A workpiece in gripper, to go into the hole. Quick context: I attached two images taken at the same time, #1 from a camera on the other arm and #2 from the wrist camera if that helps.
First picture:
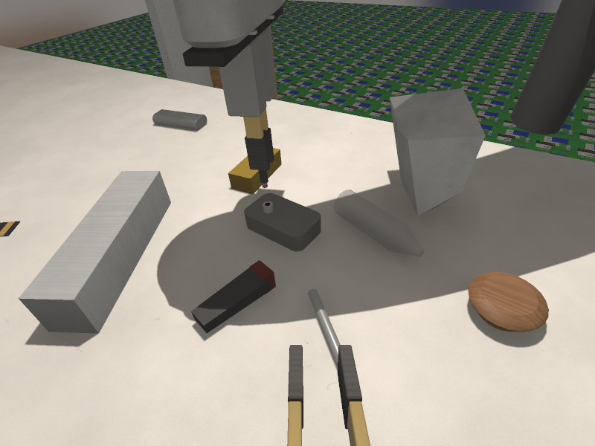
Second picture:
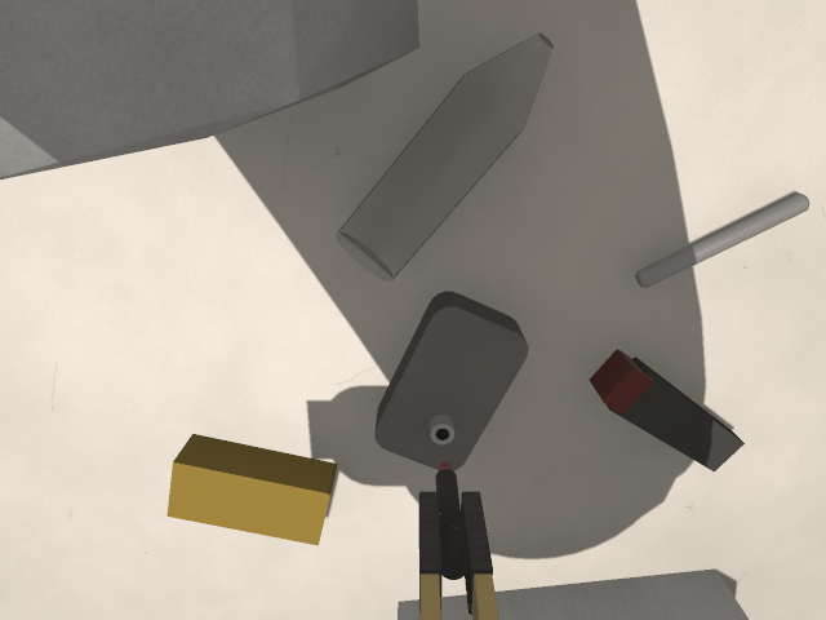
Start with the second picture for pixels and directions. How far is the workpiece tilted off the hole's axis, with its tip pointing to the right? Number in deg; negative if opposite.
0

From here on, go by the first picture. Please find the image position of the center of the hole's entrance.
(267, 204)

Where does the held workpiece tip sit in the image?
(265, 186)

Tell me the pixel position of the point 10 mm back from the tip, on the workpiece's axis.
(263, 175)

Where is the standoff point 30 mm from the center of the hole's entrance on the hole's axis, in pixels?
(262, 171)

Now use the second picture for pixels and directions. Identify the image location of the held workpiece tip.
(445, 466)

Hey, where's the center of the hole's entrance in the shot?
(442, 434)

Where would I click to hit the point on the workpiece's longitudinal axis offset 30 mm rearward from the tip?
(451, 544)

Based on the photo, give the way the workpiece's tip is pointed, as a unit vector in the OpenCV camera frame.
[0.00, -0.35, 0.93]

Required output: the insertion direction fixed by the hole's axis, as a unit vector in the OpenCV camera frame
[0.00, -0.35, 0.93]

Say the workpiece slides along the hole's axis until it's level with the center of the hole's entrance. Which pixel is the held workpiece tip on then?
(442, 434)

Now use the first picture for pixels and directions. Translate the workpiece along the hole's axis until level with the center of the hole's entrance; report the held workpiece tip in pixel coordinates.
(267, 204)
